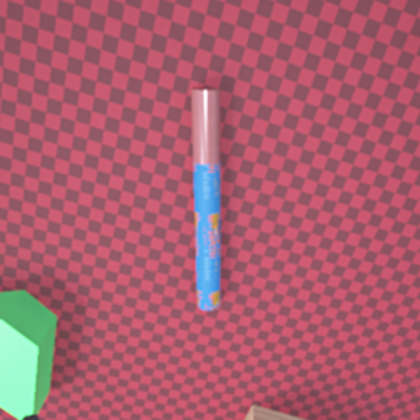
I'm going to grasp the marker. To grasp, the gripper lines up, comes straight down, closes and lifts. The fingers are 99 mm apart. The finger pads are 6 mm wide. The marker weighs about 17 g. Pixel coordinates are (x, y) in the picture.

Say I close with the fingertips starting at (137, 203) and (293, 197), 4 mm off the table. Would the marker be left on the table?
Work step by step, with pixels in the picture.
Way in: clear.
The fingers overlap it by 12 mm from their tips.
Width at the pads: 15 mm
Once gripped, the pads press on it head-on.
Weight: about 17 g
Center of mass: (207, 208), 4 mm horizontally from the middle of where it's gripped
The pads can hold that.
Answer: No.
